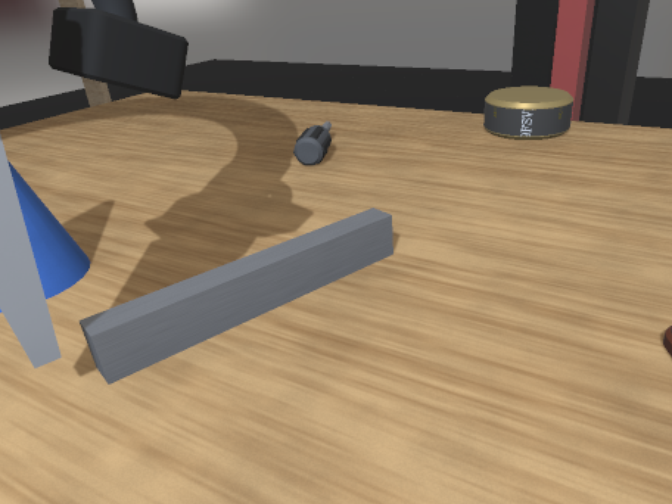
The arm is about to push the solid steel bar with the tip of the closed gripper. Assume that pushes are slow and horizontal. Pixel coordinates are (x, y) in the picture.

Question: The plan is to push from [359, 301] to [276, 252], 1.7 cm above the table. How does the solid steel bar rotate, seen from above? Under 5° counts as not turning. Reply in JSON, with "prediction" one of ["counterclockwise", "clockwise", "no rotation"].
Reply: {"prediction": "counterclockwise"}
